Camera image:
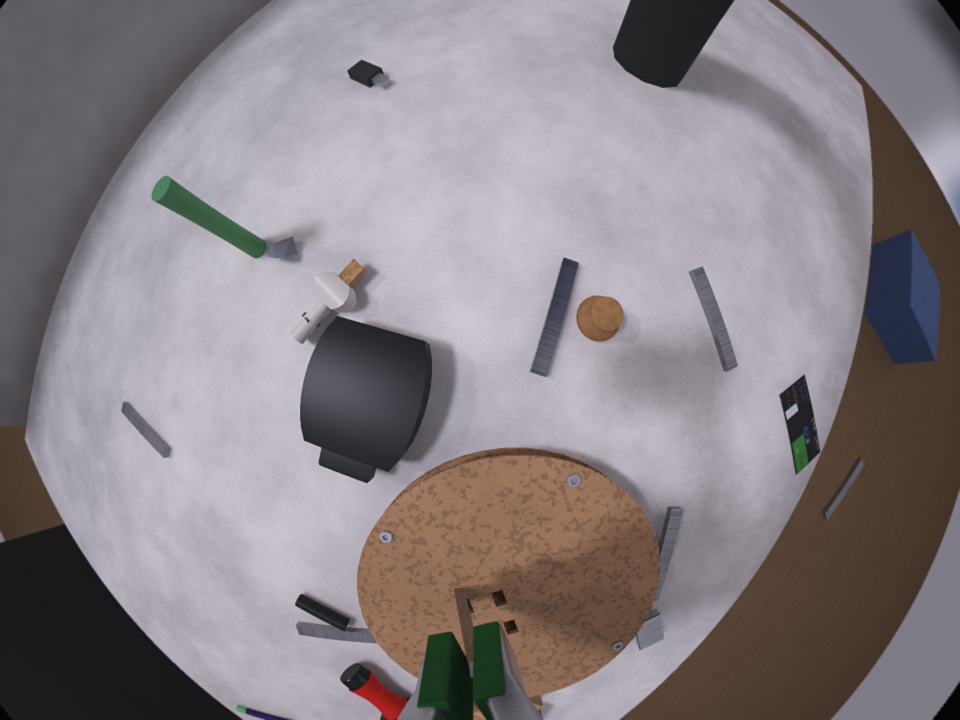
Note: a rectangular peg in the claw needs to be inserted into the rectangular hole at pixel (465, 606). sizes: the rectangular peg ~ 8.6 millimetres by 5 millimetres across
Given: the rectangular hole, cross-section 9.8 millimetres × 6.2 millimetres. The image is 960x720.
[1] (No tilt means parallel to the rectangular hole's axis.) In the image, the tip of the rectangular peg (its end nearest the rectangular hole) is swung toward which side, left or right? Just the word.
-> left
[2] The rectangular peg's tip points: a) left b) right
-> a
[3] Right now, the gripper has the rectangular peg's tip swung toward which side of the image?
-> Left
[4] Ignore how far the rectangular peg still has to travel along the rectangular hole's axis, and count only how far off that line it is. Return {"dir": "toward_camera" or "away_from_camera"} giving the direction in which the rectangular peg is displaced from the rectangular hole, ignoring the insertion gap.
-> {"dir": "toward_camera"}
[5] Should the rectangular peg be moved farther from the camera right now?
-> Yes
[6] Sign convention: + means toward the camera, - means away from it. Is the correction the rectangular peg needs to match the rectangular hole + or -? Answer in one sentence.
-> The correction is -.
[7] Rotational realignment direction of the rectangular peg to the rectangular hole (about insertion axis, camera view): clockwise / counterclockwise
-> counterclockwise
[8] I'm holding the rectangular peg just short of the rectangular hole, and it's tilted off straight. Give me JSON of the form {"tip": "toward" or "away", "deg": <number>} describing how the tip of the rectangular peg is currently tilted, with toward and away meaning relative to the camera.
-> {"tip": "away", "deg": 7}
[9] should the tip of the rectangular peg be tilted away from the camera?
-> no
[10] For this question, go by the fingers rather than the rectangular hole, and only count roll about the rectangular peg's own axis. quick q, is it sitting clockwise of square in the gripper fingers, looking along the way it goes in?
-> yes
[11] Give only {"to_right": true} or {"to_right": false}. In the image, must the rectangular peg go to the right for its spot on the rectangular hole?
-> {"to_right": true}
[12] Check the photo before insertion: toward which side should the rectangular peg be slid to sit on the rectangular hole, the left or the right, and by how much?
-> The right, 3.5 mm
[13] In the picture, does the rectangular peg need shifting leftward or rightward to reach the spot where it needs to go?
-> It needs shifting rightward.
